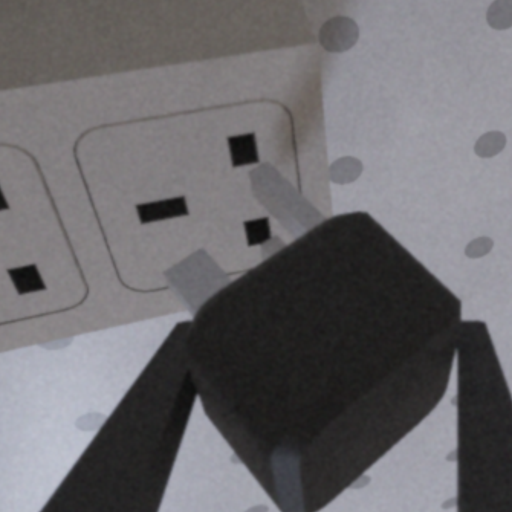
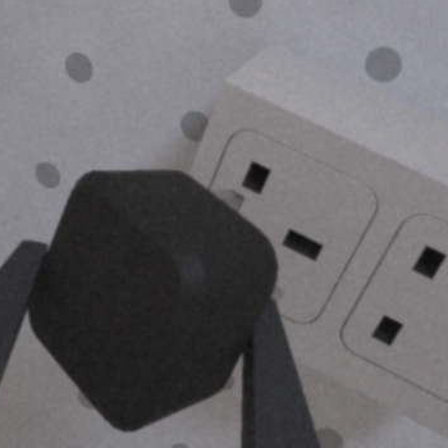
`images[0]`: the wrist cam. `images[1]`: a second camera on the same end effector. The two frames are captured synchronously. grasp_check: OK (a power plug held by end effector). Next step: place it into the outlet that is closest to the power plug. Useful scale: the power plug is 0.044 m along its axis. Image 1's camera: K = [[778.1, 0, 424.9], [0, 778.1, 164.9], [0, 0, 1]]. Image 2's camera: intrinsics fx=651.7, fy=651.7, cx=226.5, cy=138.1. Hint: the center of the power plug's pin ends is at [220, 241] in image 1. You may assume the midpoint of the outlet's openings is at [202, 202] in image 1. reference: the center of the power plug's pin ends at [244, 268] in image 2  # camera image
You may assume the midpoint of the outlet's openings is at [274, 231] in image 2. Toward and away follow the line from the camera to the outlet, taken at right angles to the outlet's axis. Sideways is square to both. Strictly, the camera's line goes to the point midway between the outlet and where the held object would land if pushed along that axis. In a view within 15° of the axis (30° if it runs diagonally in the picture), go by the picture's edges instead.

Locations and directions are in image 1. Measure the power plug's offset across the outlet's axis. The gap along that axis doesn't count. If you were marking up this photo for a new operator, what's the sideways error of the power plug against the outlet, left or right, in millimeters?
Right, 2.1 mm
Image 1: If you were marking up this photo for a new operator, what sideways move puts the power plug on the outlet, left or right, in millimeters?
Left, 2.1 mm
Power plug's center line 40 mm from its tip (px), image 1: [364, 401]
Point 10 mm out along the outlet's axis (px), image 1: [207, 237]
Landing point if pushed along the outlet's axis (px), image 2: [261, 237]
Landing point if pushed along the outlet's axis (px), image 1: [211, 187]
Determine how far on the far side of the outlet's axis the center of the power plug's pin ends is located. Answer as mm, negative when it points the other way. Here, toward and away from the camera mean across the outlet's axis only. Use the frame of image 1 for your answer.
-3.4
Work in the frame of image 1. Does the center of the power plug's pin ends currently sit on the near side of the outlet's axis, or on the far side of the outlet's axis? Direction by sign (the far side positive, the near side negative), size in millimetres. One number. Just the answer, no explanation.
-3.4
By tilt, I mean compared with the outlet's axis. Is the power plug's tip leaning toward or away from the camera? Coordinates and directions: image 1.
It's leaning toward the camera.
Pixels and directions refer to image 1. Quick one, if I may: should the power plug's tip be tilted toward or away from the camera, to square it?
Away
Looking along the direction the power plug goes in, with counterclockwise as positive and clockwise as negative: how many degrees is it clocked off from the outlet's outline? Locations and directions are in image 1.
1.6°
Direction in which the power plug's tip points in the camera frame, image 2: [0.61, 0.03, 0.79]
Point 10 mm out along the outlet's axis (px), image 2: [264, 250]
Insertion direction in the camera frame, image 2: [0.30, -0.33, 0.89]
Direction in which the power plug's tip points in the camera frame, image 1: [-0.68, -0.59, 0.43]
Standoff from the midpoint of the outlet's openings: 15.1 mm
